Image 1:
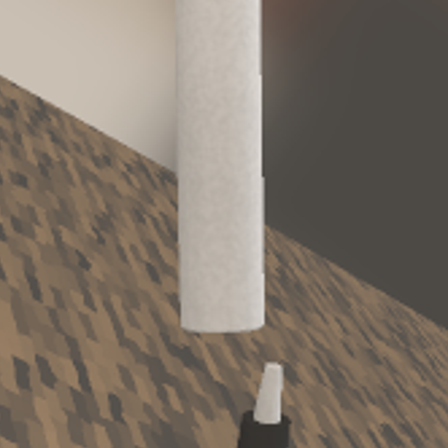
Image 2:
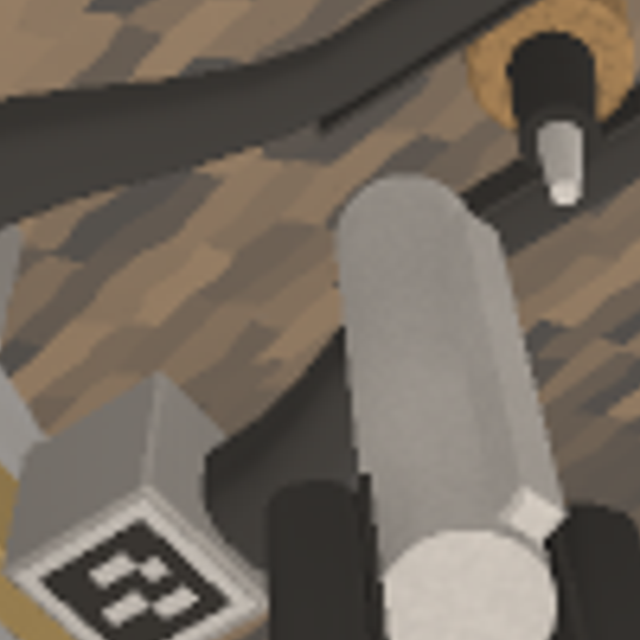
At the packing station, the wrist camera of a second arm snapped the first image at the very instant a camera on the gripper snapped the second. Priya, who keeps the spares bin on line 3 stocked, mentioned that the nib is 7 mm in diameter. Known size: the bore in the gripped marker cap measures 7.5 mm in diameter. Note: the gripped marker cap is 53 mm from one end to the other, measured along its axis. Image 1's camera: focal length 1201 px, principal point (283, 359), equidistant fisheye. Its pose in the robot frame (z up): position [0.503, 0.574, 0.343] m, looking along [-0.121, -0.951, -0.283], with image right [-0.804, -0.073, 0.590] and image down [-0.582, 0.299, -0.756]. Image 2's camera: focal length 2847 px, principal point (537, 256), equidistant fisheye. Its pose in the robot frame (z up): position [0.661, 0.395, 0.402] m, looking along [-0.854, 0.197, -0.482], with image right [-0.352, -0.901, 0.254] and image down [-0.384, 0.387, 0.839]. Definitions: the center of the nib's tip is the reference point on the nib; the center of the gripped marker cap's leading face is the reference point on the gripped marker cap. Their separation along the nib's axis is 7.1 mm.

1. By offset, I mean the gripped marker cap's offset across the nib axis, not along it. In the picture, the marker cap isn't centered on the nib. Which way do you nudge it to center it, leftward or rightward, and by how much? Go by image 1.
Rightward, 6.7 mm

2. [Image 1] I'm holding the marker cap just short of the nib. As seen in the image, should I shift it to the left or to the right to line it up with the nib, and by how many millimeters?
To the right, 6.7 mm

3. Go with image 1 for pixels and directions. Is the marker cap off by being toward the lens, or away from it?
Toward the lens, 9.7 mm.

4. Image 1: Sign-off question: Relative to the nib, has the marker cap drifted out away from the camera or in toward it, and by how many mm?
In toward the camera, 9.7 mm

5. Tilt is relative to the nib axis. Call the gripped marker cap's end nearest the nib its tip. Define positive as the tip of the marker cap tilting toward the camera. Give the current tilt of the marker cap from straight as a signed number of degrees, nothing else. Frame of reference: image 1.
8

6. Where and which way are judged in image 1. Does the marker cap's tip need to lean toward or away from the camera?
It needs to lean away from the camera.
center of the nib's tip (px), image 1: (274, 365)
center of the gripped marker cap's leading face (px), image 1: (222, 327)
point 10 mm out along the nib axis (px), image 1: (284, 289)
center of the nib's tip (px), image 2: (565, 193)
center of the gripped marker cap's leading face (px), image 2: (404, 238)
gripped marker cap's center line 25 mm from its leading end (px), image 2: (429, 388)
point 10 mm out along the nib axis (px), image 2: (575, 270)
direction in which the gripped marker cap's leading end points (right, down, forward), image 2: [-0.10, -0.38, 0.92]
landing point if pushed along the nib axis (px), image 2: (403, 184)
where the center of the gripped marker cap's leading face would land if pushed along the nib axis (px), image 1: (215, 384)

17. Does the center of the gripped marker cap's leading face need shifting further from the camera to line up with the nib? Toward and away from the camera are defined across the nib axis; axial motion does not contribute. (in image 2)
yes

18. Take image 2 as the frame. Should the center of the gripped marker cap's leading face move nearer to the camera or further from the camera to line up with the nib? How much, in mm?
1.8 mm further
